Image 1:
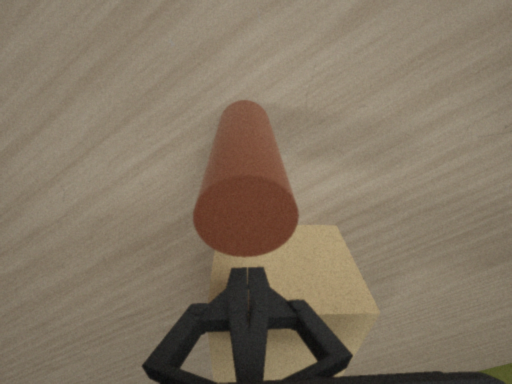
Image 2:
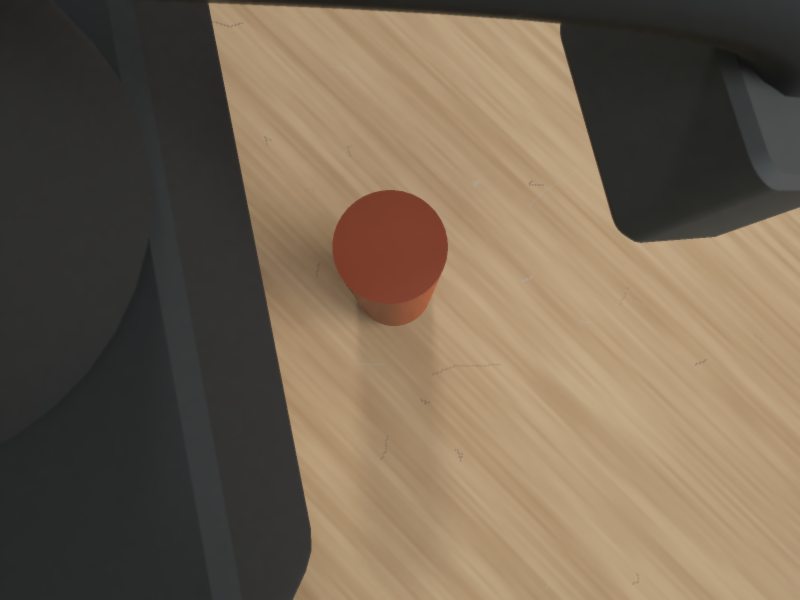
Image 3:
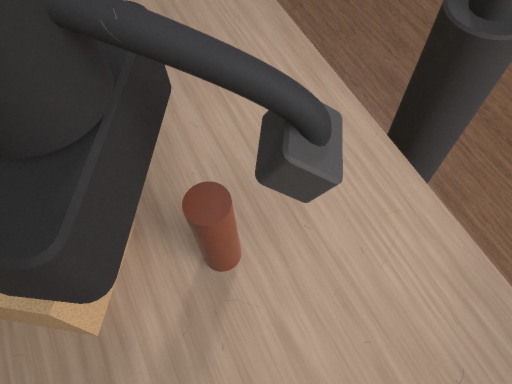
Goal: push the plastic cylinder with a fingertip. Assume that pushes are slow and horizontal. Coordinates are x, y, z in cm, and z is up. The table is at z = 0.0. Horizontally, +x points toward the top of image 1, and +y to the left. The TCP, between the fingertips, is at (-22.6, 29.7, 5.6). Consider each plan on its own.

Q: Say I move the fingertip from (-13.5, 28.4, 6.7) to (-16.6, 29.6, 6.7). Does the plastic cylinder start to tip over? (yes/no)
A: yes

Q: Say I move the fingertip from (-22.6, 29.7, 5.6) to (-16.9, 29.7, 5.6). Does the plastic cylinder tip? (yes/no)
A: yes
